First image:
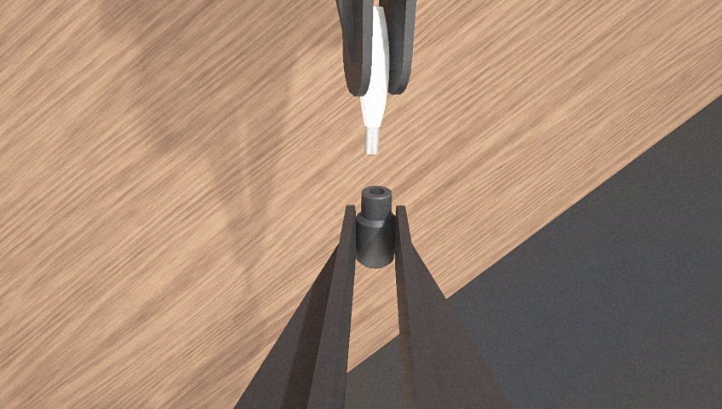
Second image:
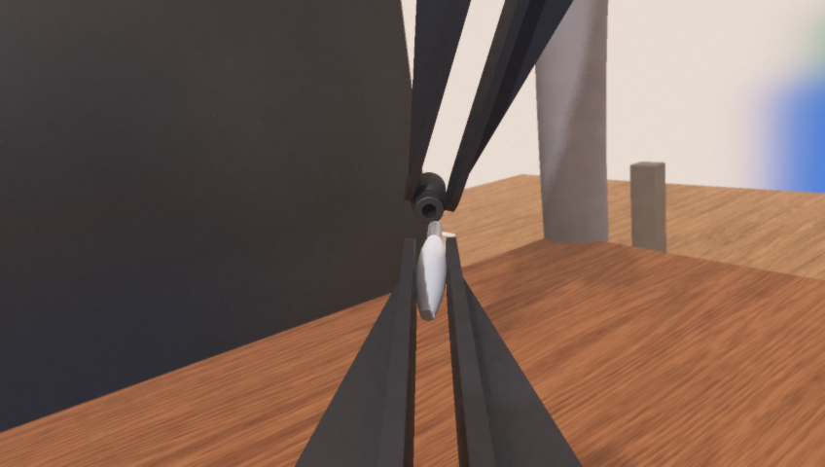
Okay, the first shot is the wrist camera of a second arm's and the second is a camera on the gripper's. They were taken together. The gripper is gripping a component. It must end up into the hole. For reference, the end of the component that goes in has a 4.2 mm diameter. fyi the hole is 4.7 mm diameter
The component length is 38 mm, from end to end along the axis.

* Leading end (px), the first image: (371, 153)
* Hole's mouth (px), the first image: (376, 191)
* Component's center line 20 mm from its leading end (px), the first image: (373, 79)
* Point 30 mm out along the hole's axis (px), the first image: (379, 88)
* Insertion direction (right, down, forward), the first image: [-0.01, 0.90, 0.45]
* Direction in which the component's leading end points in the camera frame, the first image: [-0.03, 0.97, 0.26]
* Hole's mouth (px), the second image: (429, 210)
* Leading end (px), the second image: (435, 226)
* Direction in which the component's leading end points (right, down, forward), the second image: [0.08, -0.56, 0.83]
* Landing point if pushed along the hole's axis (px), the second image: (434, 212)
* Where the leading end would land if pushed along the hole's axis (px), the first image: (370, 191)
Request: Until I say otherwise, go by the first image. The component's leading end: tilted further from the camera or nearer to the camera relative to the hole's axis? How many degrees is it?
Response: 12° nearer
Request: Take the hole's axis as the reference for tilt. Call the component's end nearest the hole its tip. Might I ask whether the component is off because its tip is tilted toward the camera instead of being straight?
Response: Yes
